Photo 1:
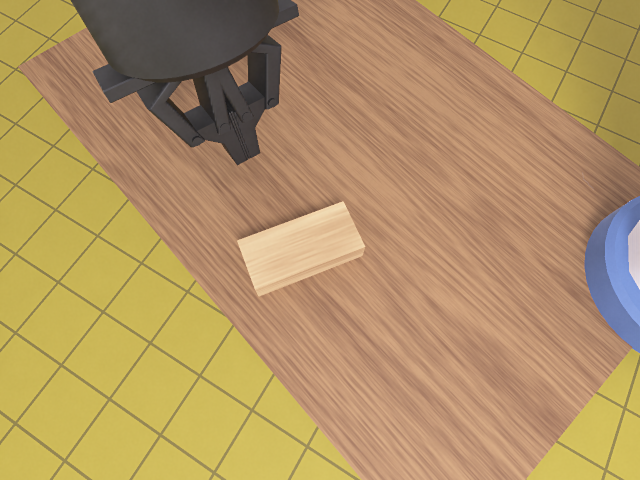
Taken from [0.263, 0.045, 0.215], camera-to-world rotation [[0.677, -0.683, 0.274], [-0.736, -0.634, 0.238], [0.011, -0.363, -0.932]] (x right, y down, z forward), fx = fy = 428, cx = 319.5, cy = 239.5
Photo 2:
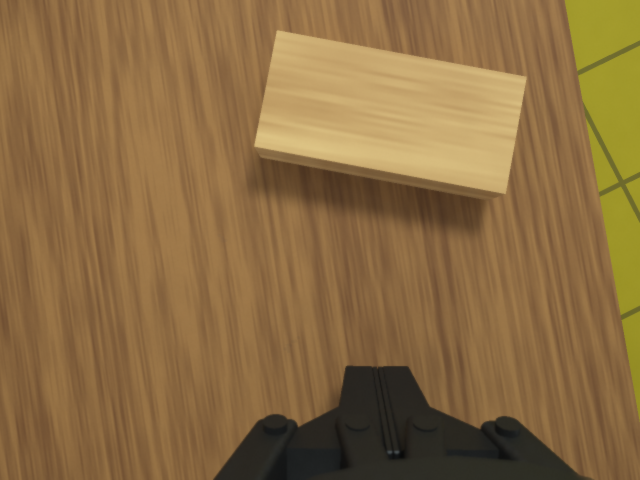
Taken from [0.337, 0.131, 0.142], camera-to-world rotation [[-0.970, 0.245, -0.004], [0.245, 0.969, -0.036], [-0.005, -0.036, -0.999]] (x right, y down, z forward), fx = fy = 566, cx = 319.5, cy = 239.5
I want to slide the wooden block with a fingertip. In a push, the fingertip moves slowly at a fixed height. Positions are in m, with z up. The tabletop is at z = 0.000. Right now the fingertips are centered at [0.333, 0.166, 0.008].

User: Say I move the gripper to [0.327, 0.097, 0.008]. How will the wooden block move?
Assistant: It slides, and turns clockwise by about 35° (seen from above).

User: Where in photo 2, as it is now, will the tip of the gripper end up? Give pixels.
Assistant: [327, 113]

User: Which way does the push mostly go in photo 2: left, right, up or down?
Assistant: up
